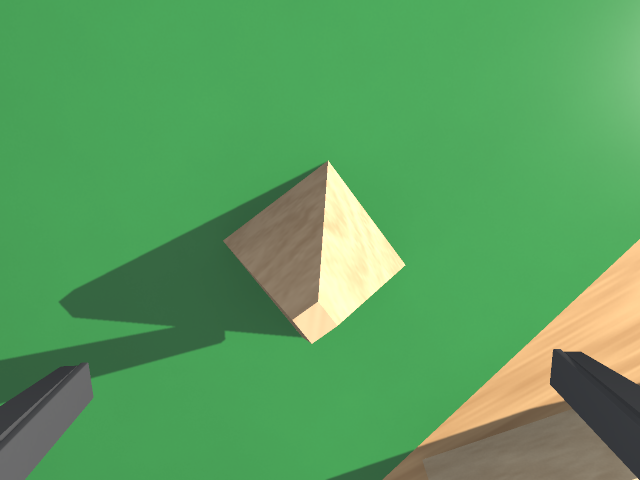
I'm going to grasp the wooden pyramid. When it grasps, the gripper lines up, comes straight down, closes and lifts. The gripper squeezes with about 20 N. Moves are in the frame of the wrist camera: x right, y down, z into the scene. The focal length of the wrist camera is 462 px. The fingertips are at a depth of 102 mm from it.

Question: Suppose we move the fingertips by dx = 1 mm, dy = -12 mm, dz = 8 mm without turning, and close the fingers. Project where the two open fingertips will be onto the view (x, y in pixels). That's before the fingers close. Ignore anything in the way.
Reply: (112, 320) and (538, 307)

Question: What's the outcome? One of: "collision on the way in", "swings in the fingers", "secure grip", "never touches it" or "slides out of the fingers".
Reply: secure grip
